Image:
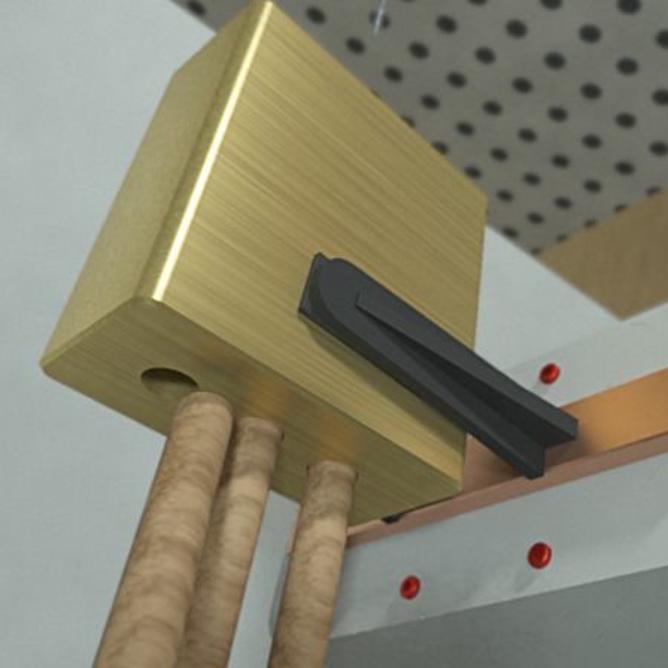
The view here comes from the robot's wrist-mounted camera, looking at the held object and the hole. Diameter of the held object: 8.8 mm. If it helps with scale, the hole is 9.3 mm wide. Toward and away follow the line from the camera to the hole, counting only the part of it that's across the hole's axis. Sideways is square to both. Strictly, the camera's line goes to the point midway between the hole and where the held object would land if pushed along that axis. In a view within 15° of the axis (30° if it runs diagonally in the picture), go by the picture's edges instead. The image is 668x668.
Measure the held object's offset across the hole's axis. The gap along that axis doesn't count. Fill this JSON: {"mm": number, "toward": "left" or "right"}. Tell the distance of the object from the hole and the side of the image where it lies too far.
{"mm": 6.4, "toward": "right"}

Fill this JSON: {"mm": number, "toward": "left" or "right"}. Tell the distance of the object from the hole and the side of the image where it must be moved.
{"mm": 6.4, "toward": "left"}

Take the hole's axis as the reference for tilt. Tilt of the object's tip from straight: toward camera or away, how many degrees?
Away, 21.4°

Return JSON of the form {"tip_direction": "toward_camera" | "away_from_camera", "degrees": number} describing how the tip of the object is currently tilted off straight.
{"tip_direction": "away_from_camera", "degrees": 21.4}

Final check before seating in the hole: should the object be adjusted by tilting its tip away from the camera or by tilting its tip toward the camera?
It should be adjusted by tilting its tip 21.4° toward the camera.
